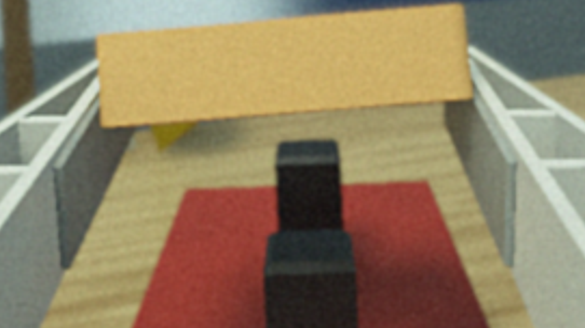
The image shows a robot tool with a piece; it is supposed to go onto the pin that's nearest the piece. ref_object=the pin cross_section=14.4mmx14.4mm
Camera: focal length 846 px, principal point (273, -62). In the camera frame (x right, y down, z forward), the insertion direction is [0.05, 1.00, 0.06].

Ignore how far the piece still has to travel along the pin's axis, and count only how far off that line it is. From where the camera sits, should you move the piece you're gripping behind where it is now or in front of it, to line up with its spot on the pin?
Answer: Behind
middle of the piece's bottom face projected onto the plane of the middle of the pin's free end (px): (298, 261)
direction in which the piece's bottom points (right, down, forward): [0.08, 0.98, -0.15]
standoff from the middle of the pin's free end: 24.6 mm
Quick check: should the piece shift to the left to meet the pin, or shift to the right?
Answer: It should shift to the right.
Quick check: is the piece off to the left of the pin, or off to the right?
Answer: It's off to the left.
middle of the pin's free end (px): (308, 245)
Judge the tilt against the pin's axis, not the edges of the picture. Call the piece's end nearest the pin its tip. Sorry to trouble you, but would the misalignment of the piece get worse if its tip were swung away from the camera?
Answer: No
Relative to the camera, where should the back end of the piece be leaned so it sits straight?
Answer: Toward the camera
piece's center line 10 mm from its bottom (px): (285, 41)
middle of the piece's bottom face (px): (290, 106)
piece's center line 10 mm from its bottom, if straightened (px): (288, 41)
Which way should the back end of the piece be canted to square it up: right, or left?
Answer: It should be canted right.
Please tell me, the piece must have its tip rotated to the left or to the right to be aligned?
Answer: To the left.
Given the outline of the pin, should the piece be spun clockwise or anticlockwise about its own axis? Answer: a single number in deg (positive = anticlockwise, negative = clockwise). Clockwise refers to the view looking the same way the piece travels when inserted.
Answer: 0.0
